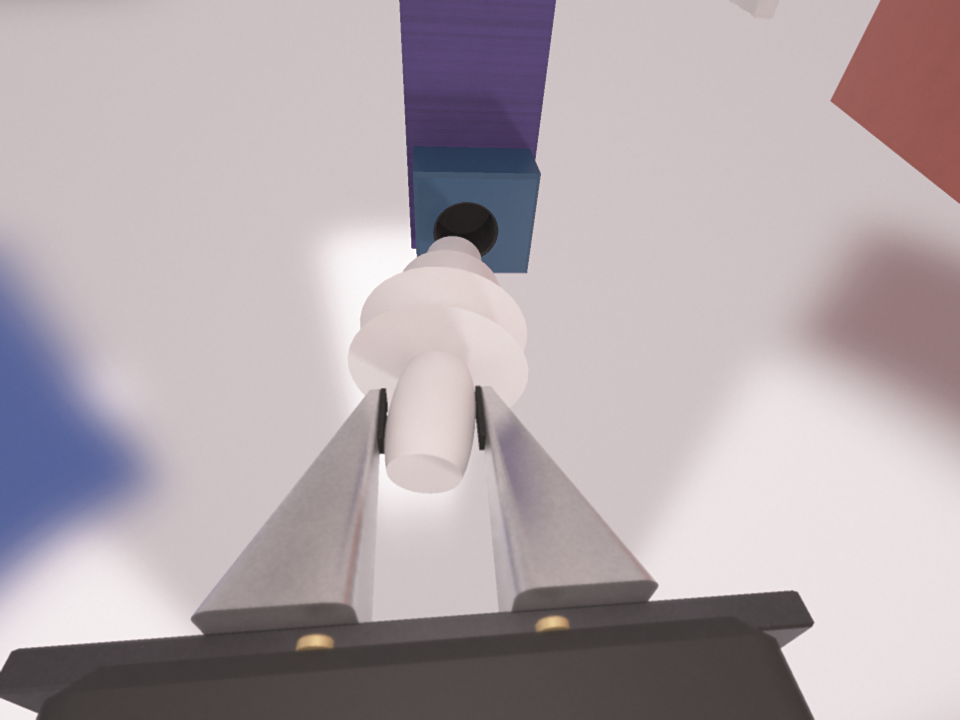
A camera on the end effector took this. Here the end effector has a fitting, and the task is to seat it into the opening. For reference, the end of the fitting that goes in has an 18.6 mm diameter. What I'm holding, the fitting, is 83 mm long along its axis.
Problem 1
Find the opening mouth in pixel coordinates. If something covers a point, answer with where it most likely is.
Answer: [465, 232]
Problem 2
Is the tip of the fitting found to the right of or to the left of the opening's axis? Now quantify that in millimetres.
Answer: left, 5.1 mm
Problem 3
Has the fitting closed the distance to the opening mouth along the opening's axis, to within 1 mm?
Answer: no
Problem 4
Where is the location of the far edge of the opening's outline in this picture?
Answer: [468, 258]
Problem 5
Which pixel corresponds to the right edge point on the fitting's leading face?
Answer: [480, 258]
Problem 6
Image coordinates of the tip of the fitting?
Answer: [454, 259]
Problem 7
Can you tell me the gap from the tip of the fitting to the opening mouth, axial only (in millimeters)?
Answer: 11.4 mm
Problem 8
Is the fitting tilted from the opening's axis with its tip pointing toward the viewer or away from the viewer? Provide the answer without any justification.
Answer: toward
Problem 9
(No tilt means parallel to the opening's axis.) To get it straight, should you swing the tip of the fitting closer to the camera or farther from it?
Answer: farther
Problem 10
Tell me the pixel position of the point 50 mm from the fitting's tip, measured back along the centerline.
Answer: [439, 367]
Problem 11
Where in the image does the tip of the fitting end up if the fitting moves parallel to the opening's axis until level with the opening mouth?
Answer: [452, 241]
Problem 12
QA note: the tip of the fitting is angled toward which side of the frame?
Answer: Right
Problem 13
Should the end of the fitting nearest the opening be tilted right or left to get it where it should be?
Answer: left
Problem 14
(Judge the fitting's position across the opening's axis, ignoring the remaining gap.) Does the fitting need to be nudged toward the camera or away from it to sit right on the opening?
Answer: Toward it
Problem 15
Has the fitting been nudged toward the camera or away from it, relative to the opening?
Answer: Away from it
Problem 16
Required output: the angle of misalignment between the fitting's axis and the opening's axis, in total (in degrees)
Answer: 8 degrees
